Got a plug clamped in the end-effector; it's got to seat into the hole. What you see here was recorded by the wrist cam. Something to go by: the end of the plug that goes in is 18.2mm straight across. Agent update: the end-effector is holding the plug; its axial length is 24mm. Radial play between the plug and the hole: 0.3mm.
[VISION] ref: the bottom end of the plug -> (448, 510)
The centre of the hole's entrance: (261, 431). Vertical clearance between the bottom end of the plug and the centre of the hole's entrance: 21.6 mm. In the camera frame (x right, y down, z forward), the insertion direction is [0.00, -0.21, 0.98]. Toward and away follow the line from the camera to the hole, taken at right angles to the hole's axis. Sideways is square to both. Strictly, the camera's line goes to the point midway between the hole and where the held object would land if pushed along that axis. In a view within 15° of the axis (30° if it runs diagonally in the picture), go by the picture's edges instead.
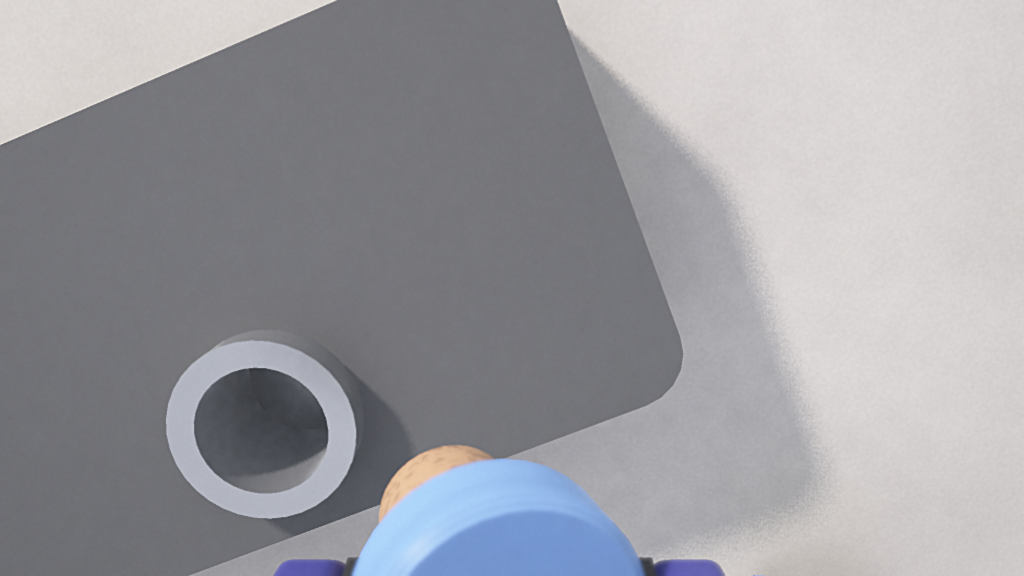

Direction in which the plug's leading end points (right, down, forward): [-0.31, -0.18, 0.94]
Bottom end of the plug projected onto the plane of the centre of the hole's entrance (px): (460, 433)
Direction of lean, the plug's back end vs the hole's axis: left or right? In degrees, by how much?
Right, 15 deg
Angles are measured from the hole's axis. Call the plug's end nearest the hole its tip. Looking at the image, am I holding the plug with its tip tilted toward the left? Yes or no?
Yes
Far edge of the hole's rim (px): (235, 487)
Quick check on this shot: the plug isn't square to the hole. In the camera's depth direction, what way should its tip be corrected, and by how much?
Toward the camera, 9°
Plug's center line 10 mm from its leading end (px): (470, 556)
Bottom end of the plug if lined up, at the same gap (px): (199, 508)
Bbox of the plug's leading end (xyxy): [379, 445, 513, 574]
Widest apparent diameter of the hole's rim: 136 px
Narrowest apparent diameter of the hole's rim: 123 px
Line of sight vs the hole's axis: 29 deg
